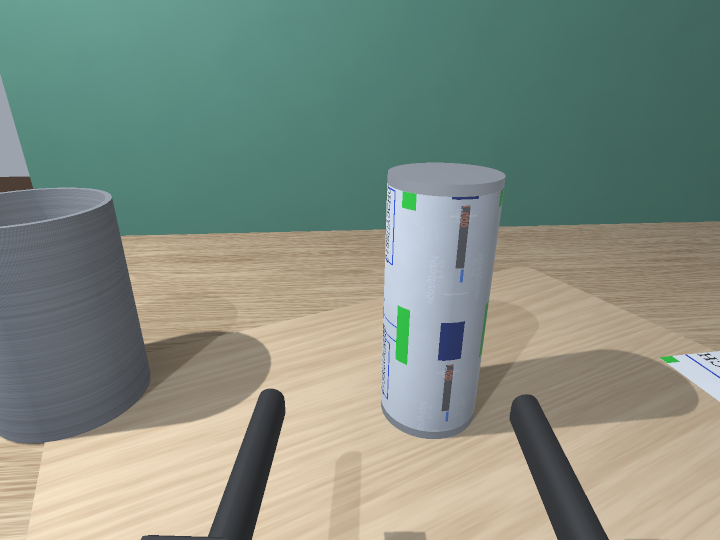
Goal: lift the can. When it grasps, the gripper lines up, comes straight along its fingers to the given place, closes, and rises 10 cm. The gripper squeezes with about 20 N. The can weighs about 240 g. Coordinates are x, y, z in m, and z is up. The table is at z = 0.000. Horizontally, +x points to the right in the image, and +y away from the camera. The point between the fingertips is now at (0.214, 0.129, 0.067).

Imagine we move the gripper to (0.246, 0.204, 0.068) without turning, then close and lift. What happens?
It's held firmly, and lifts cleanly.

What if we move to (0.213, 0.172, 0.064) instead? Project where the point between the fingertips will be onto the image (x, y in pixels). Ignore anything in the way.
(387, 348)
